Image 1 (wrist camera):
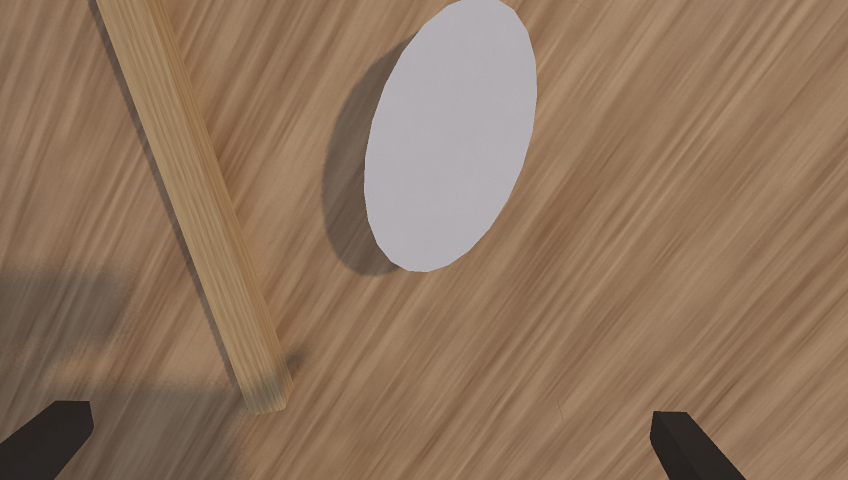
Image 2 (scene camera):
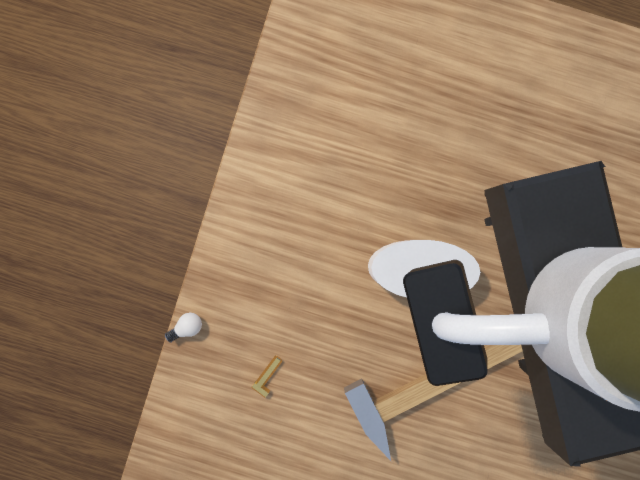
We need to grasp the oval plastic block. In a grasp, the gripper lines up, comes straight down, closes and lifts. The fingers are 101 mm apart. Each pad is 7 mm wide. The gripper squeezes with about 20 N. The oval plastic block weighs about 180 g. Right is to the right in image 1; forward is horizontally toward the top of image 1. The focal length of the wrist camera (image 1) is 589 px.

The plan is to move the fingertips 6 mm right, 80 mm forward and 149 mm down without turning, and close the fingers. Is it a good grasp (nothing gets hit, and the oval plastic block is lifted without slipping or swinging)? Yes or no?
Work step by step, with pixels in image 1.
Open fingertips: [286, 0] and [552, 3]
Their height above the table: 22 mm
Way in: clear.
The fingers overlap it by 18 mm from their tips.
They only catch its edge, so the first finger pushes it aside.
Answer: No

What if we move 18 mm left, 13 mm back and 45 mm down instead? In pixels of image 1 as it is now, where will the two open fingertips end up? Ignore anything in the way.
[129, 355] and [515, 362]

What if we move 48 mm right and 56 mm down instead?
[383, 292] and [757, 298]

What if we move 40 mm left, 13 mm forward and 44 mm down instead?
[18, 263] and [429, 270]

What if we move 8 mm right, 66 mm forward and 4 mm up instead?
[49, 29] and [779, 38]
